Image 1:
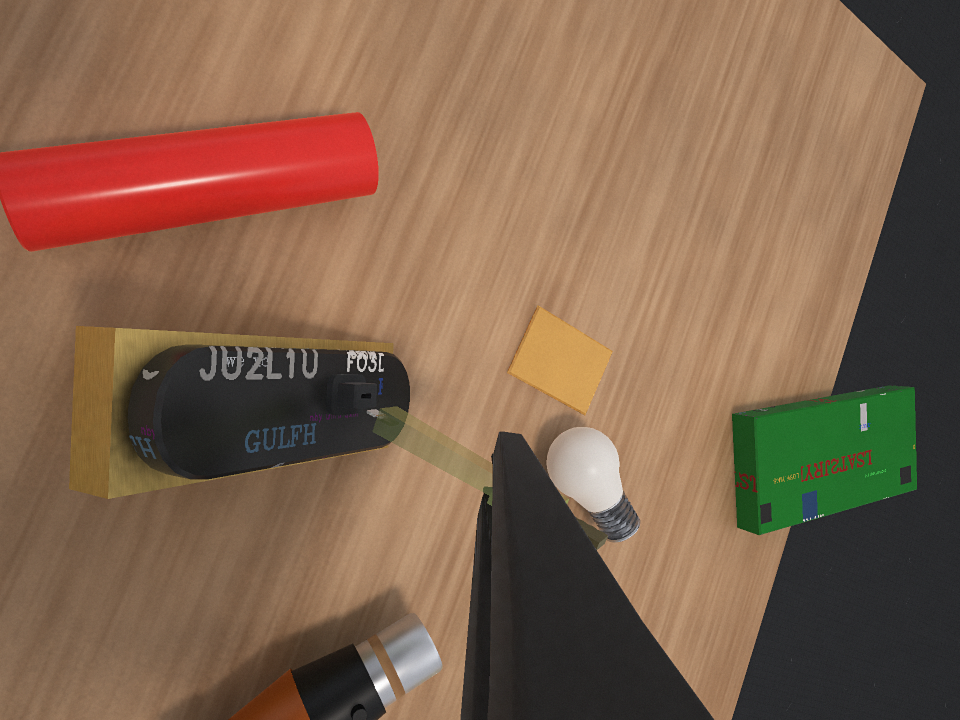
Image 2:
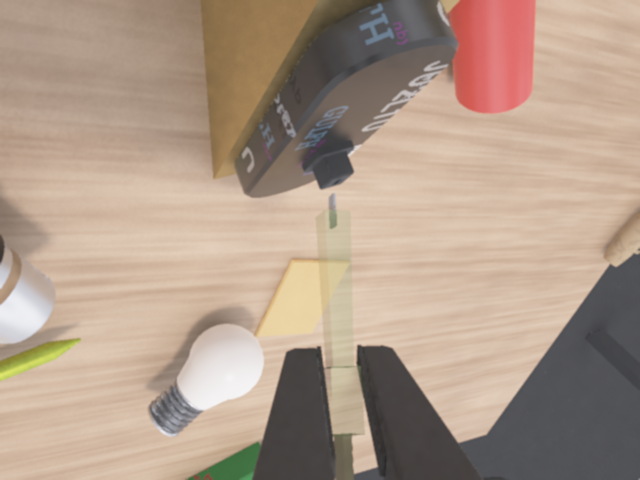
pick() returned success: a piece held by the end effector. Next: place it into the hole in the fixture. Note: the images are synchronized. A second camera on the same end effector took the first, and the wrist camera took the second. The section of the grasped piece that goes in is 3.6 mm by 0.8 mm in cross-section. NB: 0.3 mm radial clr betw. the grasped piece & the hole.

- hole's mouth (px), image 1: x=366, y=396
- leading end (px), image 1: x=371, y=411
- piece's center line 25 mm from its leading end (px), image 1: x=452, y=457
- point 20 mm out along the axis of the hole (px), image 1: x=435, y=403
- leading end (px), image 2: x=331, y=195
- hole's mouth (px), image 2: x=337, y=182
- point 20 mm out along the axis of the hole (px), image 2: x=368, y=262
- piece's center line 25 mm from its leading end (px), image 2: x=336, y=305
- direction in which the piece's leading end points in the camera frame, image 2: [-0.04, -0.97, 0.23]
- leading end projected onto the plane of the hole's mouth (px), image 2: x=327, y=183
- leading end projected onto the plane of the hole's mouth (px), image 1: x=361, y=409
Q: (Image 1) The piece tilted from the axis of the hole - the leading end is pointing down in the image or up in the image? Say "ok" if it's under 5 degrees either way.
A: up
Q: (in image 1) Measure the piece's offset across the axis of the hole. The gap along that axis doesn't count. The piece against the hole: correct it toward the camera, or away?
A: away
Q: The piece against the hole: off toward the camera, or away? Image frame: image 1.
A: toward the camera
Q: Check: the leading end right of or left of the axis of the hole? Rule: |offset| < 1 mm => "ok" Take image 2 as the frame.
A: left
